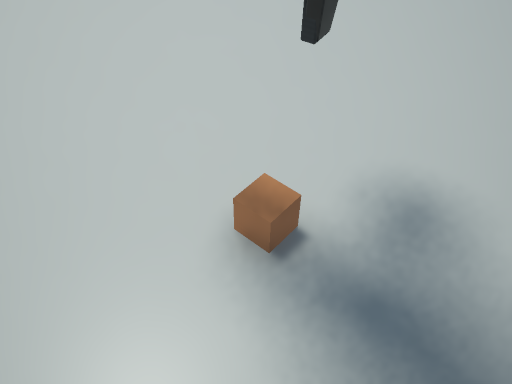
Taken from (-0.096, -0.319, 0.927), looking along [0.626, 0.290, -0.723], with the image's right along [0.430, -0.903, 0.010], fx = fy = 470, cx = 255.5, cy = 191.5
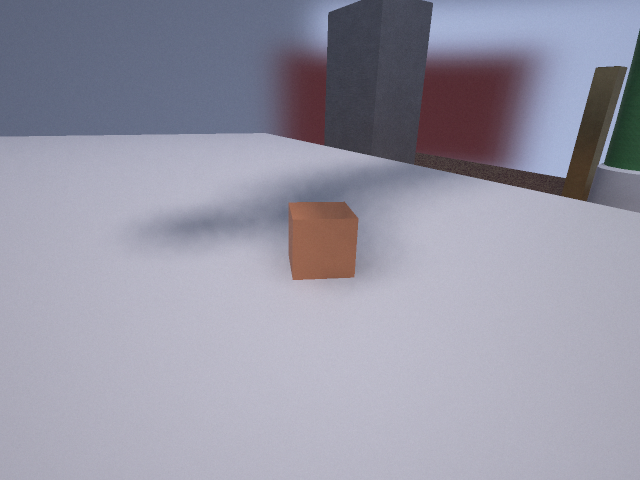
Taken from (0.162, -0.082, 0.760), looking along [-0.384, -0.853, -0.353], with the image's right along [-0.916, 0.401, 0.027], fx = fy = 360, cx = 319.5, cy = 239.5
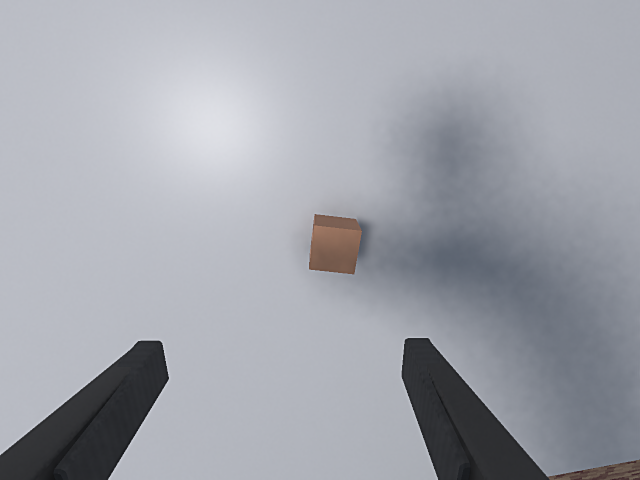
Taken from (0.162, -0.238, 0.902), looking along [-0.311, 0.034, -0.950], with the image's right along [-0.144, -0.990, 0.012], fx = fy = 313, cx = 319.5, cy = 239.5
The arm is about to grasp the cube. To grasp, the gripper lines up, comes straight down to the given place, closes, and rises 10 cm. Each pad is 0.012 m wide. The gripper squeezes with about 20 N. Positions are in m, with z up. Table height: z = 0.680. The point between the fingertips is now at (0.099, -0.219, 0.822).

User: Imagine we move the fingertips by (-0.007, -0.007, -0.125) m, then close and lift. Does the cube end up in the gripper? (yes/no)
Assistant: yes

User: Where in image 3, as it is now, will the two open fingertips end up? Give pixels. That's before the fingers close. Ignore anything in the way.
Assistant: (261, 244) and (365, 244)

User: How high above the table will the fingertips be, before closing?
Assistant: 0.018 m
